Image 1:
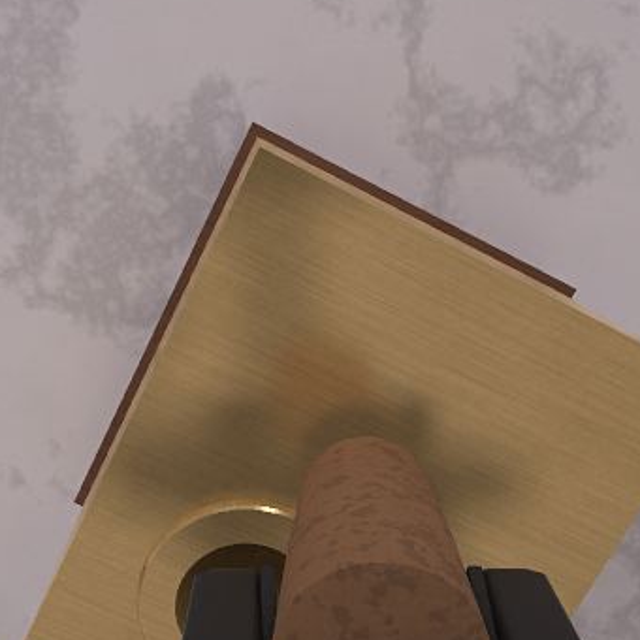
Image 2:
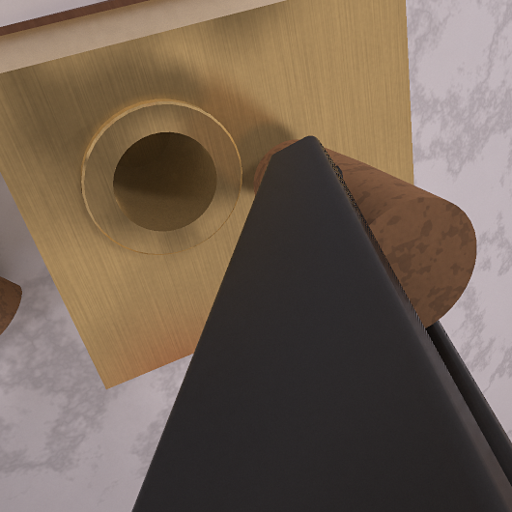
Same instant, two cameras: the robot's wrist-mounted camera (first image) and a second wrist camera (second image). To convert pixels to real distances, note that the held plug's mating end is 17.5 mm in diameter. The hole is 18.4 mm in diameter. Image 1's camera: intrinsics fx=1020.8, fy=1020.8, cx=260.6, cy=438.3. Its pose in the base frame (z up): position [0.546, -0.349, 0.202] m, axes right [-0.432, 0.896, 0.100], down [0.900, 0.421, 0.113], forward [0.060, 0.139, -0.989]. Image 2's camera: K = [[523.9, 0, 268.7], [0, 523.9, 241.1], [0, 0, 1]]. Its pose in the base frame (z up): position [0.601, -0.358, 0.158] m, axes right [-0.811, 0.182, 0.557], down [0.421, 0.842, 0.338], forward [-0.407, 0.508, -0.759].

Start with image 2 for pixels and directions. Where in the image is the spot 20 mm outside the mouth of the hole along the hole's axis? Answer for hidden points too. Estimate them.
[196, 228]

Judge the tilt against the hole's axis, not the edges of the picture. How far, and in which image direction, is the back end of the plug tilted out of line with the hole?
3° to the left

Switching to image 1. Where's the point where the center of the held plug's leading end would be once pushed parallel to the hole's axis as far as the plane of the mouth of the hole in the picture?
[361, 484]

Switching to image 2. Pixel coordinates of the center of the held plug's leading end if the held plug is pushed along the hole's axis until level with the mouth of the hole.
[283, 173]

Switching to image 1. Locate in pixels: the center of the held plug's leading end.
[365, 497]

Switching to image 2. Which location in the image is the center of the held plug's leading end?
[293, 181]

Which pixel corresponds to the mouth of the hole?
[166, 183]

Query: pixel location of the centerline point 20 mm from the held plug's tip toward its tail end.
[342, 218]

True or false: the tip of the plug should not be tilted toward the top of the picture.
False

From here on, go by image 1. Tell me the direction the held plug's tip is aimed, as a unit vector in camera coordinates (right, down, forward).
[0.06, -0.31, 0.95]

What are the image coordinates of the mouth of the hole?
[245, 608]

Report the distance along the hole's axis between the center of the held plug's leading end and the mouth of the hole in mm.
4.6 mm

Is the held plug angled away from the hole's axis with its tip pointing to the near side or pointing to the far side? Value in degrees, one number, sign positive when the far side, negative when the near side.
0
